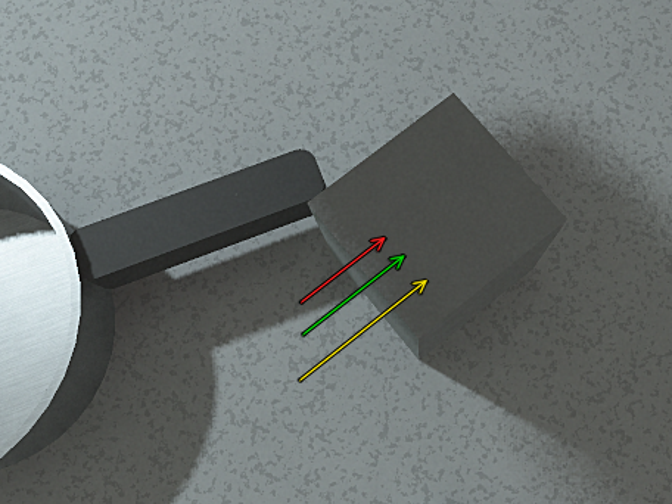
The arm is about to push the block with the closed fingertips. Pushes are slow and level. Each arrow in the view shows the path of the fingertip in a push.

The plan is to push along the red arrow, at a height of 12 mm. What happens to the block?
It slides, and turns clockwise by about 25° (seen from above).
